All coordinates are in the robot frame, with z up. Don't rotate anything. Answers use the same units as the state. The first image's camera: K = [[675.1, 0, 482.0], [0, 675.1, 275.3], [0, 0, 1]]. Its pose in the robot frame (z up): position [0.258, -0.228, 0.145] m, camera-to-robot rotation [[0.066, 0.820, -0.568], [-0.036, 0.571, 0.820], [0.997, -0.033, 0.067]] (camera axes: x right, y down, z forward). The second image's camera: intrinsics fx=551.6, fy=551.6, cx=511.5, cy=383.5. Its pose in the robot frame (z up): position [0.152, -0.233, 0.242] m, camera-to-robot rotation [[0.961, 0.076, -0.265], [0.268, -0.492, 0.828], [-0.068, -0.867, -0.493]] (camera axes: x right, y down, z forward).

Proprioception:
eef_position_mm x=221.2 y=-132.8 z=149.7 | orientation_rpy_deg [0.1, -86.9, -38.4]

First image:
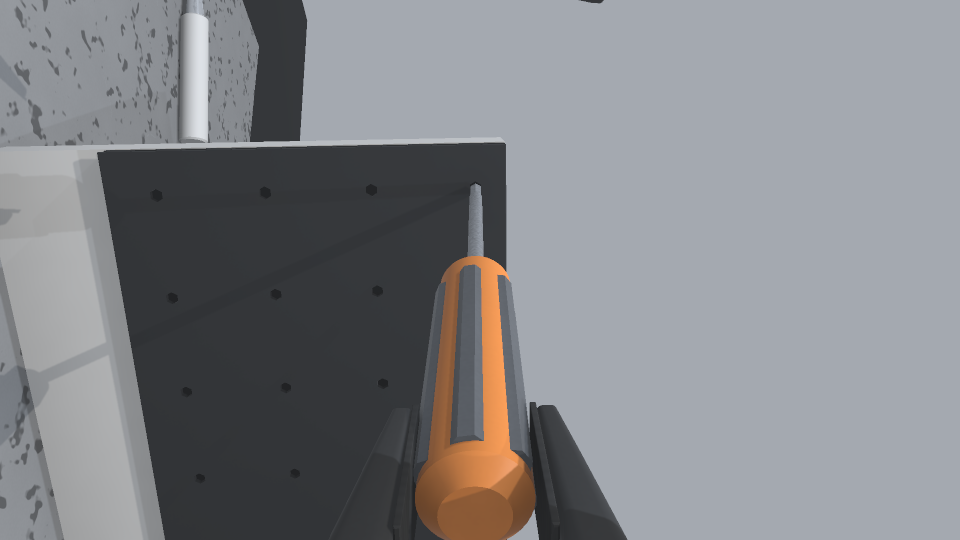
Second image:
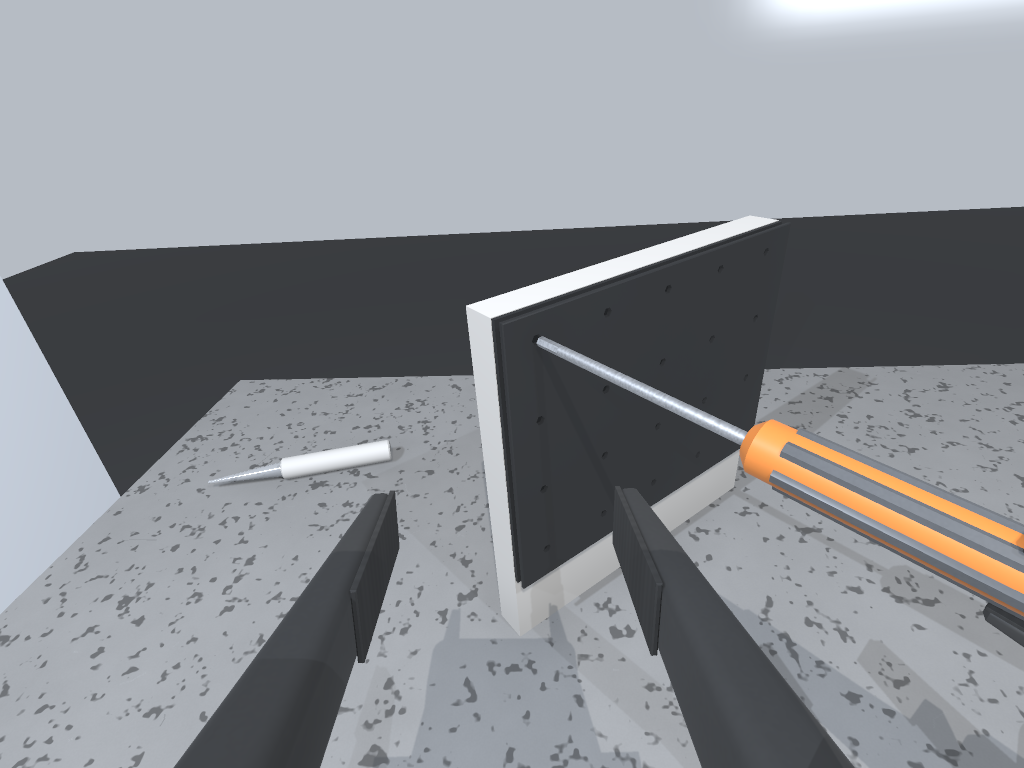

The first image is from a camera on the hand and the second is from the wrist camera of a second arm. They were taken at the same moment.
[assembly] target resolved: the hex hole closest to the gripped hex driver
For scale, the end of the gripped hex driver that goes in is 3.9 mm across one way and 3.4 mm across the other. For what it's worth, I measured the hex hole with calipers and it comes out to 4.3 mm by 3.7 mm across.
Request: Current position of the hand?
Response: x=221.2 y=-132.8 z=149.7
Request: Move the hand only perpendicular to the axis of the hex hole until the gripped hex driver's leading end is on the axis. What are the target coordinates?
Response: x=221.1 y=-132.9 z=149.7
